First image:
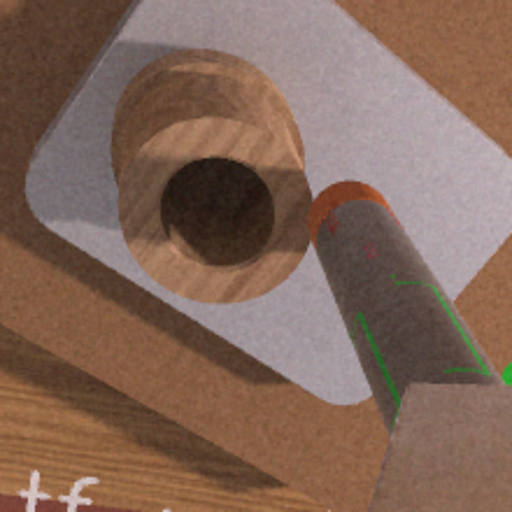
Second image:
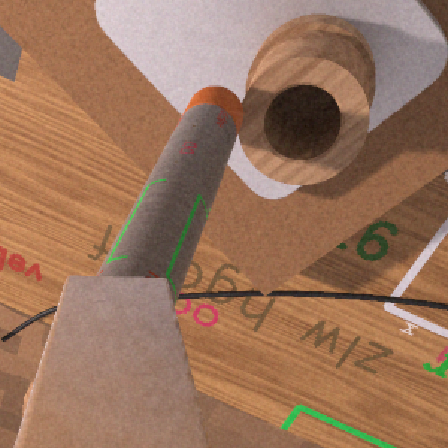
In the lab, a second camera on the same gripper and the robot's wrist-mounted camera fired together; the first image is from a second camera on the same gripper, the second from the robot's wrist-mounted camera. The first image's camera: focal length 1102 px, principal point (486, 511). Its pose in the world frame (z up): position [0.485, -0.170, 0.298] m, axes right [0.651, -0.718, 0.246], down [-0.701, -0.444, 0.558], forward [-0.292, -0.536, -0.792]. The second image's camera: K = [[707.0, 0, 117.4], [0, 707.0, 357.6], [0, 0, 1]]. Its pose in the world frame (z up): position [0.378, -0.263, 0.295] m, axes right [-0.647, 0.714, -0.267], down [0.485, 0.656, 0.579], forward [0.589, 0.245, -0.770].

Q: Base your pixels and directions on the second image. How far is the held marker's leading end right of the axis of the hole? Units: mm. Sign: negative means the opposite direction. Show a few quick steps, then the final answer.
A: Leading end at (215, 113), hole at (301, 124)
Gap along the axis ≈ 3.5 mm
Pushed straight in, it lands at (217, 109)
Its miss has a component of 84.5 px left
Scale that way ≈ 3.51 px/mm
Offset = 84.5 / 3.51 = 24.1 mm
Answer: -24.1
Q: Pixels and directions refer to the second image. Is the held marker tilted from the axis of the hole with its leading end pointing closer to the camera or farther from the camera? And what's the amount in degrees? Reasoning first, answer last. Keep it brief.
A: If it were straight, the held marker would be seen about 19° from end-on
It's seen about 23° from end-on
Its back end leans 23 - 19 = 4° farther from the camera, so its leading end points closer to the camera
Answer: Closer, 4°
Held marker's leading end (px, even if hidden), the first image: (349, 221)
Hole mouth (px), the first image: (218, 215)
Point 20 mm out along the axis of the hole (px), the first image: (224, 254)
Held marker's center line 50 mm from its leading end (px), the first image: (396, 313)
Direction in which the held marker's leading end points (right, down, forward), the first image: [-0.25, -0.50, 0.83]
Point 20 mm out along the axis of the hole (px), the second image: (296, 149)
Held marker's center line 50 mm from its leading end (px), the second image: (179, 194)
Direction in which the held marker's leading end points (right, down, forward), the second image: [0.27, -0.63, 0.73]
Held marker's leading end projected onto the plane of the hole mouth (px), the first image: (346, 215)
